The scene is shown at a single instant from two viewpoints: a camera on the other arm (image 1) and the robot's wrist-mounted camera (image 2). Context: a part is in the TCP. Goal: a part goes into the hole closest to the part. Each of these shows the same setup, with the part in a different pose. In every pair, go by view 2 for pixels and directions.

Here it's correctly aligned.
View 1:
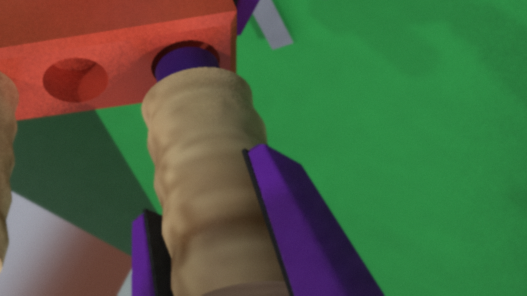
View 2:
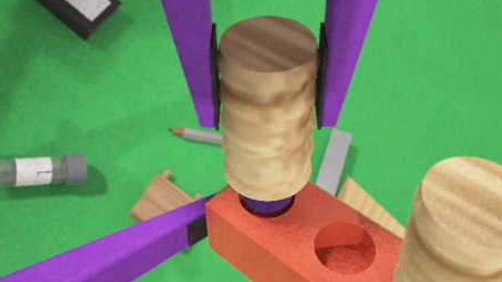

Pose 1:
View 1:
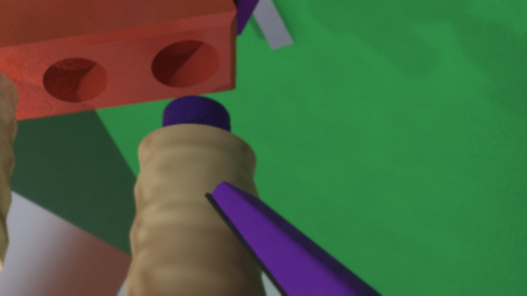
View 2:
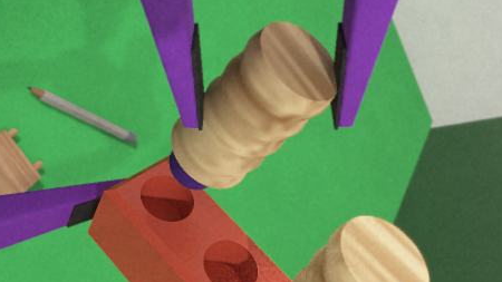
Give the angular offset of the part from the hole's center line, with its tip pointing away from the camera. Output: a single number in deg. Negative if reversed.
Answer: 5
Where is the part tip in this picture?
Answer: [191, 167]
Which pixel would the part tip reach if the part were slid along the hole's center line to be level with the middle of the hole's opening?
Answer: [178, 191]
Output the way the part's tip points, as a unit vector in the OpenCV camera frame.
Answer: [-0.54, 0.55, 0.63]
